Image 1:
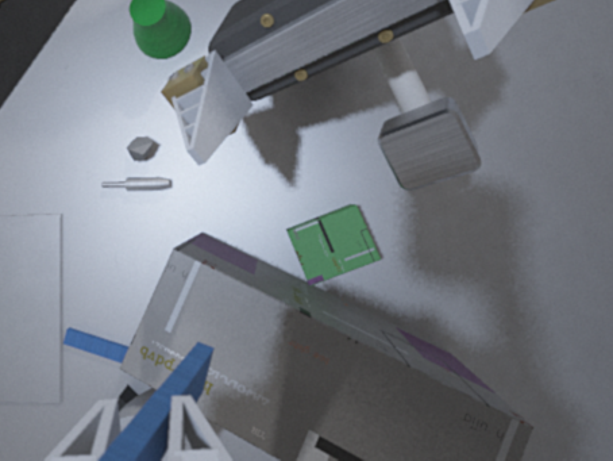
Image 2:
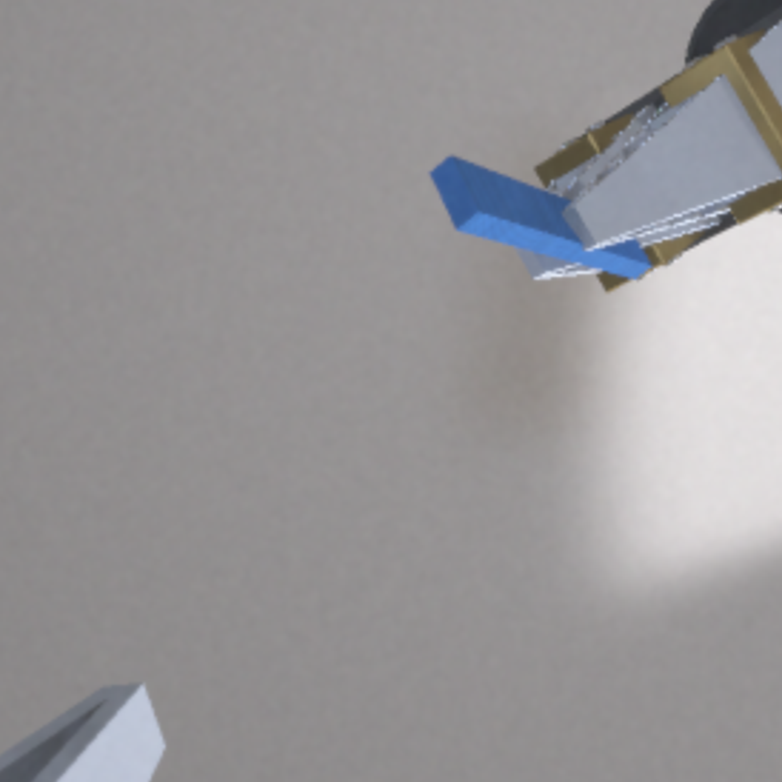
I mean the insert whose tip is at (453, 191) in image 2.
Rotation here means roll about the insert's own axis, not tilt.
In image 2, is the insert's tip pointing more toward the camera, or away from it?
Toward
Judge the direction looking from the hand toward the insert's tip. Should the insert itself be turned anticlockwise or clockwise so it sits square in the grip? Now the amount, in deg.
Anticlockwise, 17.5 degrees
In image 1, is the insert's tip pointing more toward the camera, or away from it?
Away
